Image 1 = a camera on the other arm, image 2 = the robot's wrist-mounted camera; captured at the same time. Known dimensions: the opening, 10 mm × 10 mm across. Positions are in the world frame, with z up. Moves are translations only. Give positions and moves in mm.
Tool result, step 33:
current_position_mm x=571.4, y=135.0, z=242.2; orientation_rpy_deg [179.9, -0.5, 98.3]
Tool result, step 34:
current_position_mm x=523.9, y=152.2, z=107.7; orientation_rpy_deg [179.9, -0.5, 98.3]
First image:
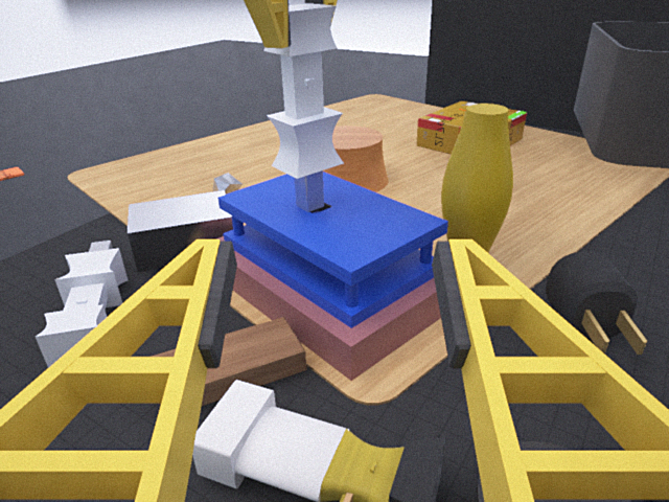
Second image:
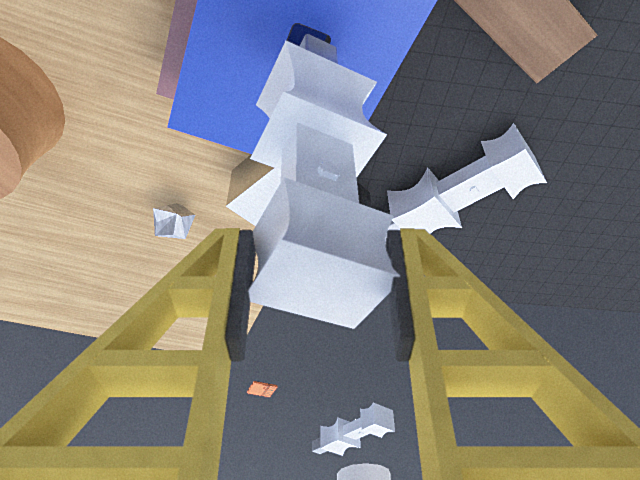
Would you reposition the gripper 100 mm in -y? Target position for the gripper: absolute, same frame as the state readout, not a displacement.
x=523.9, y=52.2, z=107.7

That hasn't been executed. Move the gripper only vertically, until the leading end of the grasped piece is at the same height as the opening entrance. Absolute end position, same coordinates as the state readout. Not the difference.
x=523.9, y=152.2, z=106.8

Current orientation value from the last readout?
[179.9, -0.5, 98.3]

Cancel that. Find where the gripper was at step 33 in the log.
x=571.4, y=135.0, z=242.2

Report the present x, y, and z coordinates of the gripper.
x=523.9, y=152.2, z=107.7
